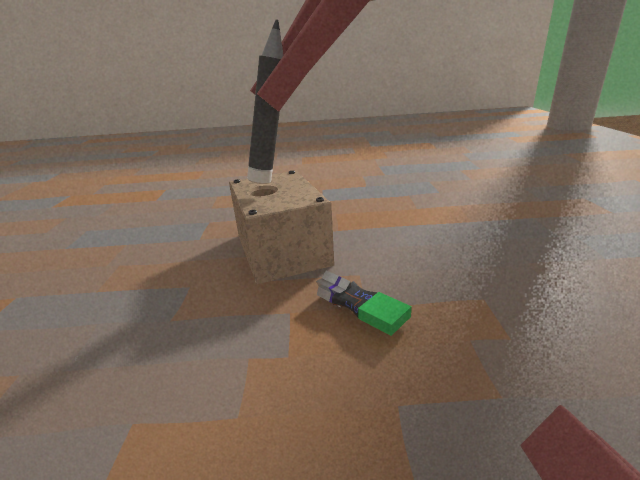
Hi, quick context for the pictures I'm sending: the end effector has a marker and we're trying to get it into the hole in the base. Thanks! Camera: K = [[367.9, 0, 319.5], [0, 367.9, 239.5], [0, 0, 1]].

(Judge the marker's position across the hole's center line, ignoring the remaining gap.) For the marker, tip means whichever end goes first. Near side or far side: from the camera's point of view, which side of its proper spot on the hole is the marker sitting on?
Near side
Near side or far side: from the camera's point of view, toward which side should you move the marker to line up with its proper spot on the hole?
Far side
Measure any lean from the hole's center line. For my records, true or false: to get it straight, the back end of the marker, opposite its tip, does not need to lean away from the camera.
True
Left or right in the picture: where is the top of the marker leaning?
Right
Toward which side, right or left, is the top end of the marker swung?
right
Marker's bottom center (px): (259, 181)
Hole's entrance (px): (262, 190)
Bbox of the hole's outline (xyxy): [249, 186, 275, 195]
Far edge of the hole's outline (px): (261, 186)
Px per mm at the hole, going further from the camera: 0.5
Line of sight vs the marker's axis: 76 degrees
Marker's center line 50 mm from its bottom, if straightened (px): (247, 100)
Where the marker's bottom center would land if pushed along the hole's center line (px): (261, 194)
